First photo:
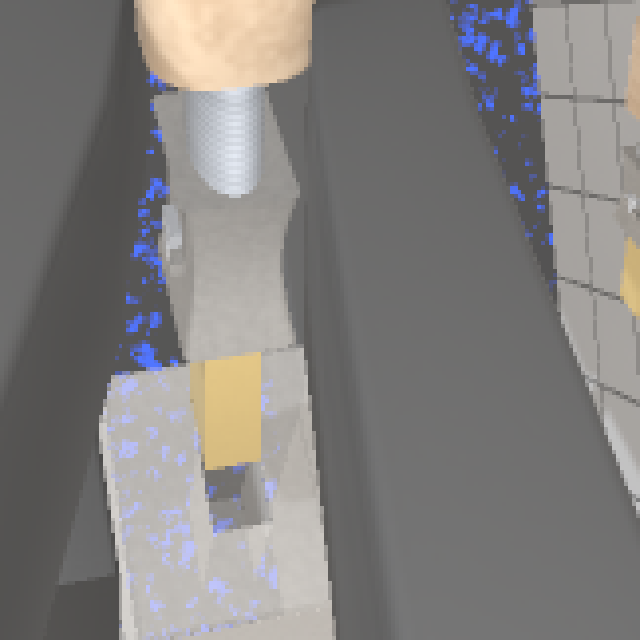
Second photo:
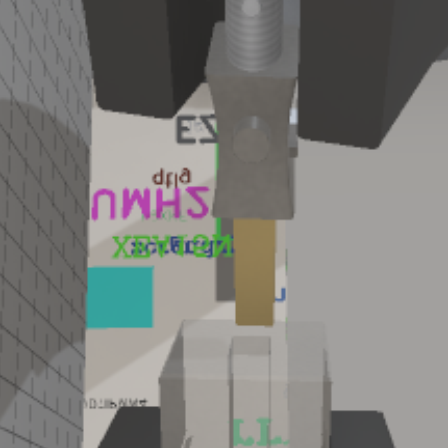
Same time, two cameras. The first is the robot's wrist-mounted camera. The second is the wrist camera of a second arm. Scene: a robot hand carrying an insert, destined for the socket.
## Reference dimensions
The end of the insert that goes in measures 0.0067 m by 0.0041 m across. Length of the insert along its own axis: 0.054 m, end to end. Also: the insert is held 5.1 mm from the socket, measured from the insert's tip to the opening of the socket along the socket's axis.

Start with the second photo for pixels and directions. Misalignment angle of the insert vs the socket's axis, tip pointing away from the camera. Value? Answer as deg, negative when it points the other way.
+20
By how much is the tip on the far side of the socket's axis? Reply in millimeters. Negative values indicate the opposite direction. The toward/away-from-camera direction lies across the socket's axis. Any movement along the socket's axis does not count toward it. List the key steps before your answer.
The second photo: tip at (256, 308), socket at (250, 345)
The first photo: tip at (224, 433), socket at (234, 482)
Let g be the gap along the axis, d the offset away from the second photo's camera, and s the offset to the right in the second photo
s ≈ 0.7 mm
In the second photo it looks 4.1 mm out along the axis: 0.95 g + 0.32 d = 4.1
In the first photo it looks 3.4 mm out along the axis: 0.33 g - 0.85 d - 0.41 s = 3.4
Solving: g = 5.1 mm, d = -2.4 mm
Answer: -2.4
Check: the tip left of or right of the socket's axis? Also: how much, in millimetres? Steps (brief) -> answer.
Tip at (256, 308), socket at (250, 345)
Gap along the axis ≈ 5.1 mm
Pushed straight in, it lands at (255, 351)
Its miss has a component of 5.8 px right
Scale that way ≈ 8.6 px/mm
Offset = 5.8 / 8.6 = 0.7 mm
Answer: 0.7 mm right
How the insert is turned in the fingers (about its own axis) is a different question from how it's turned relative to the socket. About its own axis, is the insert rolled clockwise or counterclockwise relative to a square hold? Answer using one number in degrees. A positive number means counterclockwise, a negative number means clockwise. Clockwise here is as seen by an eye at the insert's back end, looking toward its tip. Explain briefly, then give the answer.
Across its tip, its midline runs from (237, 308) to (274, 309)
Square in the fingers, that would run from (238, 305) to (273, 311)
So it's rolled about 14° counterclockwise
Answer: +14
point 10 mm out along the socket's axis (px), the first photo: (245, 436)
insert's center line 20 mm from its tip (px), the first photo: (224, 241)
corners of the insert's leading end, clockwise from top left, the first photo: (190, 404), (242, 395), (260, 462), (206, 472)
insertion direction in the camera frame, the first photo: [-0.13, 0.60, 0.79]
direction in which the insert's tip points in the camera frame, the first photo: [-0.04, 0.84, 0.54]
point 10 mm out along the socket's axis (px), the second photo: (250, 261)
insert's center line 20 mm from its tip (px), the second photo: (254, 141)
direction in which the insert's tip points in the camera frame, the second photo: [-0.04, 0.72, 0.70]
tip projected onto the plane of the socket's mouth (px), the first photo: (220, 456)
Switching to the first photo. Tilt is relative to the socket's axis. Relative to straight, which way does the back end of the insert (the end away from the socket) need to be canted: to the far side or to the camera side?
Camera side
